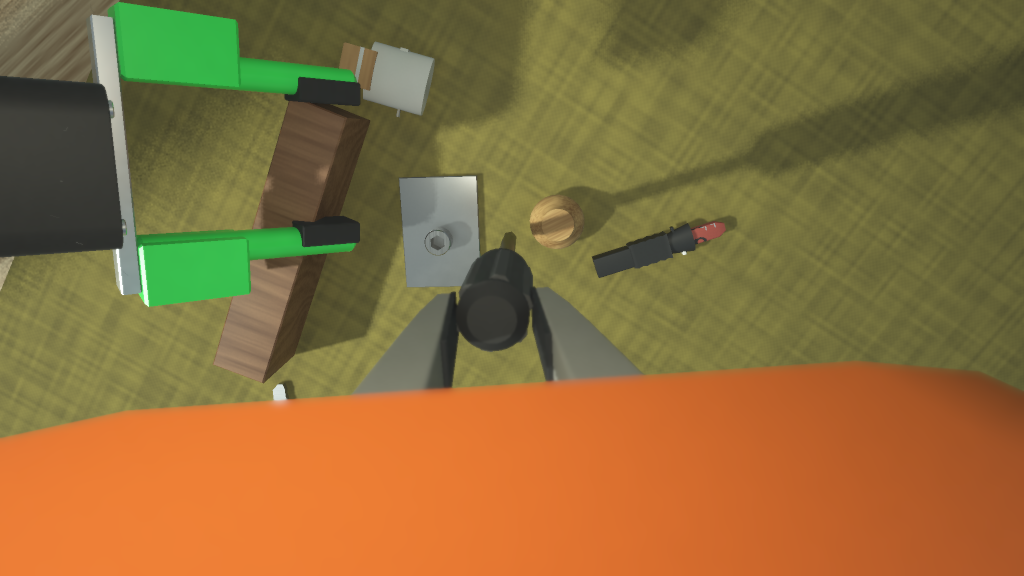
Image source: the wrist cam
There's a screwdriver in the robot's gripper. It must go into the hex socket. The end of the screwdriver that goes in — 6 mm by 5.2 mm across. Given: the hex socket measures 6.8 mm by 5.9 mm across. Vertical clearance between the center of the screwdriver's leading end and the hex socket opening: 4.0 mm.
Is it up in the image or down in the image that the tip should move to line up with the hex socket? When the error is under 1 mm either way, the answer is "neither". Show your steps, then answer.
Tip at (509, 237), hex socket at (437, 242)
Gap along the axis ≈ 4.0 mm
Pushed straight in, it lands at (510, 236)
Its miss has a component of 6.8 px up in the image
Scale that way ≈ 2.26 px/mm
Offset = 6.8 / 2.26 = 3.0 mm
So: down

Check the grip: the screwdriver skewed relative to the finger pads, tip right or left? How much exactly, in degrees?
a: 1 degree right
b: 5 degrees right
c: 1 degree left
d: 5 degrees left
b

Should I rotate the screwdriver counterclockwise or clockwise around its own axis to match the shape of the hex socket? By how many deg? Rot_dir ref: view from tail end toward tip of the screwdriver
counterclockwise, 19 degrees

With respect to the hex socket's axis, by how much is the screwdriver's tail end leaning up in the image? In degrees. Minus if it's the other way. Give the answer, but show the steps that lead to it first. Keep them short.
Tip at (509, 237)
50 mm back along its center line: (504, 261)
If it were straight, that would be at (504, 261)
The difference has a component of 0.0 px down in the image
At about 2.83 px/mm, that's 0.0 / 2.83 = 0.0 mm
Its tail end leans asin(0.0 / 50) = 0° that way
So: 0
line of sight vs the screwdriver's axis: 10 degrees
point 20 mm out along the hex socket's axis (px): (429, 251)
